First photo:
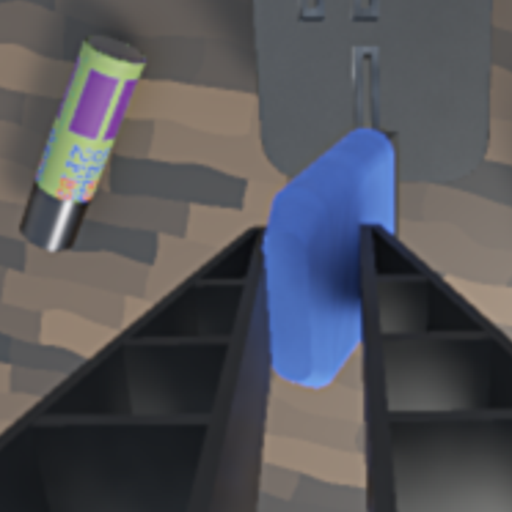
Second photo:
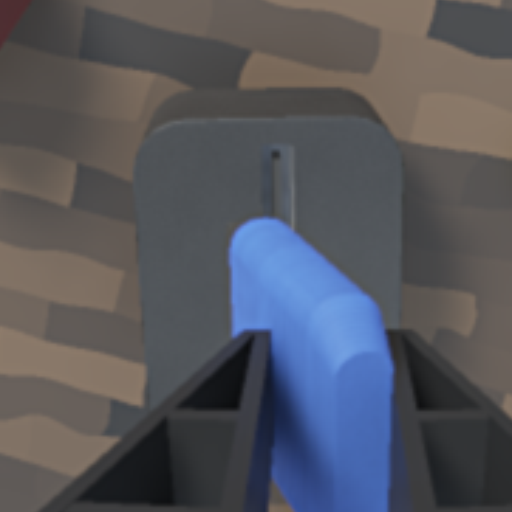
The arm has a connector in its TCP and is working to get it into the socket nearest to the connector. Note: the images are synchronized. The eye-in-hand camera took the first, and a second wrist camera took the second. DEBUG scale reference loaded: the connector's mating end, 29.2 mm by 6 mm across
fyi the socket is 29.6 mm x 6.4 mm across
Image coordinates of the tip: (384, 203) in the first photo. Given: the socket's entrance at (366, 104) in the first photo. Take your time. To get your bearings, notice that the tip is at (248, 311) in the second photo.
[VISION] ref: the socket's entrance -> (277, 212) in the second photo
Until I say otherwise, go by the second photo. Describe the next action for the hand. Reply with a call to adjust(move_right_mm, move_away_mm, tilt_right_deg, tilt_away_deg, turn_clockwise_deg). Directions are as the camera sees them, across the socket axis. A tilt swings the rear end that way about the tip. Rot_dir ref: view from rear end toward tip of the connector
adjust(6.8, 3.8, -16, 0, 0)
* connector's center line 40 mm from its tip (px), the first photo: (301, 294)
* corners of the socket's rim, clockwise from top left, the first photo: (352, 46), (378, 46), (380, 161), (355, 160)
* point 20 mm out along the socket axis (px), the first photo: (361, 127)
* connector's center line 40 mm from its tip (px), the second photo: (346, 432)
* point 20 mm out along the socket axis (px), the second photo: (282, 243)
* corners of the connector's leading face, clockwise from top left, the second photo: (225, 222), (265, 218), (269, 392), (232, 398)
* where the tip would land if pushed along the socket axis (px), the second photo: (243, 198)
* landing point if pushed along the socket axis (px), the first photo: (395, 117)
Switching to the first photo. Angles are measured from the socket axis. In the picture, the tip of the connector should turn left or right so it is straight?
left
